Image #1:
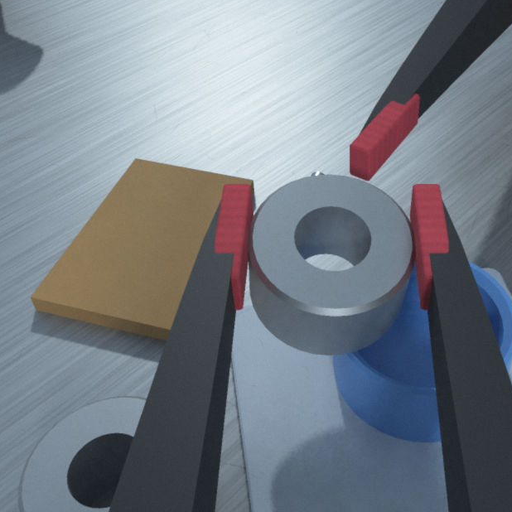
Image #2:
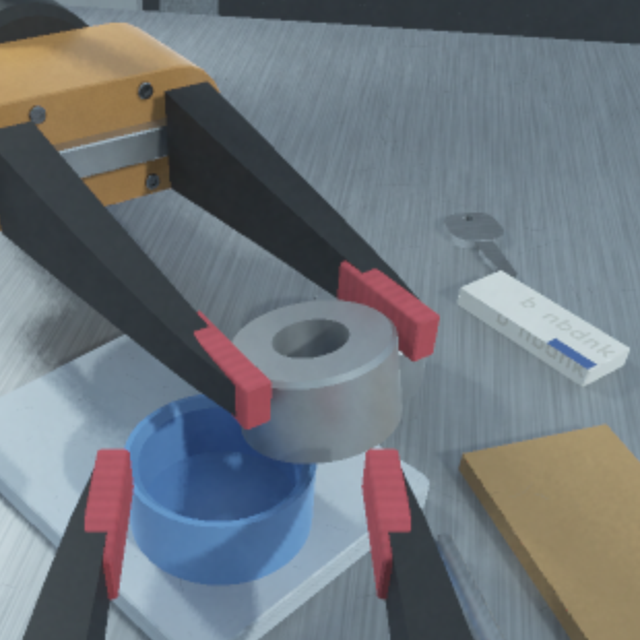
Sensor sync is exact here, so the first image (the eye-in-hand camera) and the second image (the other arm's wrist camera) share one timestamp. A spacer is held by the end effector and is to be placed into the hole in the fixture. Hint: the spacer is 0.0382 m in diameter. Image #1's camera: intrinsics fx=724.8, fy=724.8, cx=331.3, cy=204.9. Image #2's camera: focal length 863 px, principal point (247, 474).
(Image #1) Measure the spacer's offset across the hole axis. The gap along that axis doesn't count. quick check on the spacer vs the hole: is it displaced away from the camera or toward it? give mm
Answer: away from the camera, 3 mm
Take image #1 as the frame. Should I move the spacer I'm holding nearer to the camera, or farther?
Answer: I should move it nearer.
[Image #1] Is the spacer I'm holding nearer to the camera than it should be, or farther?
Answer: It's farther than it should be.
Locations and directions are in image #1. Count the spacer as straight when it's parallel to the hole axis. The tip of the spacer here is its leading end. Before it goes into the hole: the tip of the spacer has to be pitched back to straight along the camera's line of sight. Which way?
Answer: Toward the lens
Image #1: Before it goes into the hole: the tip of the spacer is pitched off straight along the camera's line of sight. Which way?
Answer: Away from the lens
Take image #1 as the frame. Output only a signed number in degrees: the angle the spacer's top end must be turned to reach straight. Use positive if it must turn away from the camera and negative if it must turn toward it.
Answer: 11
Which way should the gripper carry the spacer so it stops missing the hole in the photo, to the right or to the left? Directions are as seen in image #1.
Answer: It should carry it to the right.
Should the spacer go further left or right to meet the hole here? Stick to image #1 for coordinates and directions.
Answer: right
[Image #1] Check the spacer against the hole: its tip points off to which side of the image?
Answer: Left
